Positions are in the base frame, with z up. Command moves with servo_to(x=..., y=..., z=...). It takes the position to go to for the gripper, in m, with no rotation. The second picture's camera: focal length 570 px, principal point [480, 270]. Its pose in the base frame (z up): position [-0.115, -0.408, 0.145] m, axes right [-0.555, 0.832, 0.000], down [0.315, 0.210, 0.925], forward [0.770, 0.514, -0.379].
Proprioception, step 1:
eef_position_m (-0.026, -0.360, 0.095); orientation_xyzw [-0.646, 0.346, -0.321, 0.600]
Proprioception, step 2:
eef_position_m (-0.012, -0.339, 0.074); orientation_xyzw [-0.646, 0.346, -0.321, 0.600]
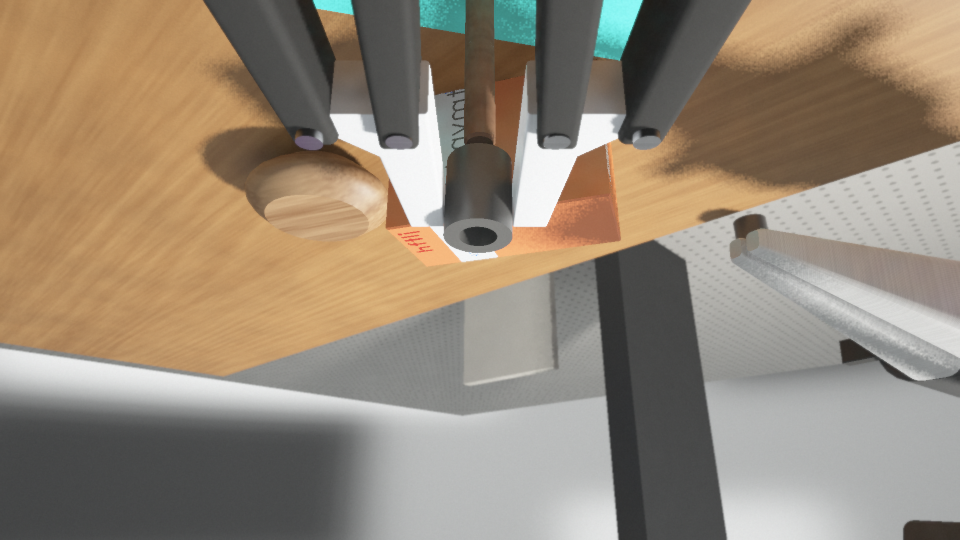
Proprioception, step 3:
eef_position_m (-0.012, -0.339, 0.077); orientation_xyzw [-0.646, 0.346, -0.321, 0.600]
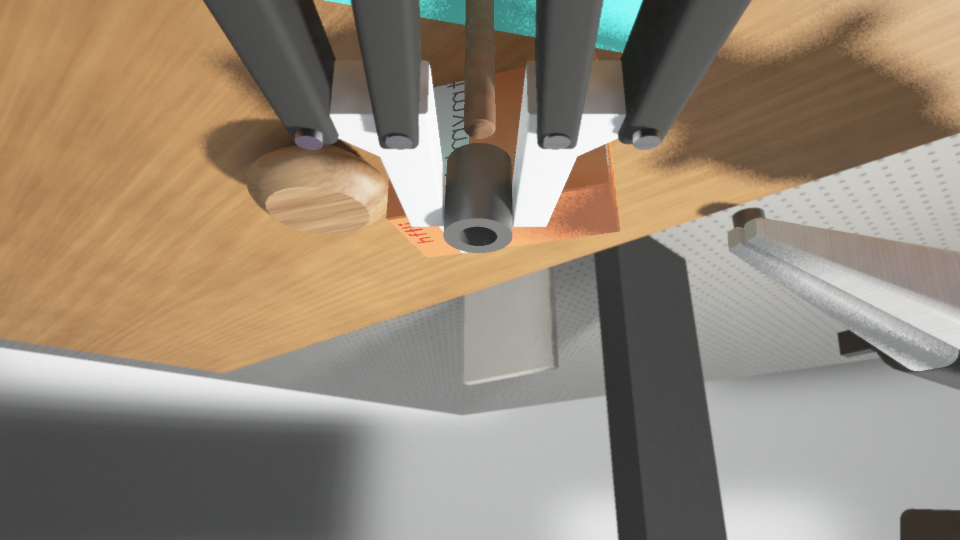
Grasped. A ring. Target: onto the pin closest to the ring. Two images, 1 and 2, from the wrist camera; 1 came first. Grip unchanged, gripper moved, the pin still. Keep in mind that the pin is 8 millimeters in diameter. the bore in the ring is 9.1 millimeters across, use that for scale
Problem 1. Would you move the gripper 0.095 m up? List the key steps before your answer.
Now at (-0.012, -0.339, 0.077)
Move by (0.000, 0.000, 0.095)
x: -0.012 + 0.000 = -0.012
y: -0.339 + 0.000 = -0.339
z: 0.077 + 0.095 = 0.172
Answer: servo_to(x=-0.012, y=-0.339, z=0.172)
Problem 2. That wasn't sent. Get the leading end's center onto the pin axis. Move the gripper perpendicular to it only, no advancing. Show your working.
Now at (-0.012, -0.339, 0.077)
Move by (-0.003, -0.002, 0.000)
x: -0.012 - 0.003 = -0.015
y: -0.339 - 0.002 = -0.341
z: 0.077 + 0.000 = 0.077
Answer: servo_to(x=-0.015, y=-0.341, z=0.077)
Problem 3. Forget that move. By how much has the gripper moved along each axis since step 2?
(0.000, 0.000, 0.003)
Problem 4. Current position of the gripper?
(-0.012, -0.339, 0.077)
